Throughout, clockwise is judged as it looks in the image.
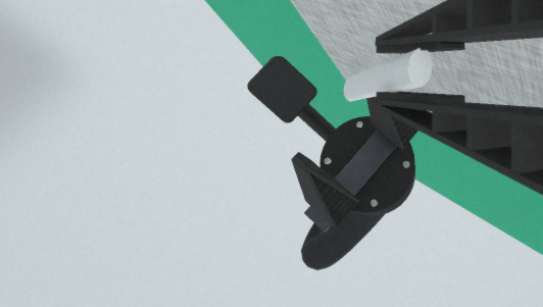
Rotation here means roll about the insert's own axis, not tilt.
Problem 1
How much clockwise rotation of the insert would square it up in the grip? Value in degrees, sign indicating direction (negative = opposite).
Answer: -11
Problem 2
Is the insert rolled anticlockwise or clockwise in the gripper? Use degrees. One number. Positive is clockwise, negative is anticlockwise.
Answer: 11
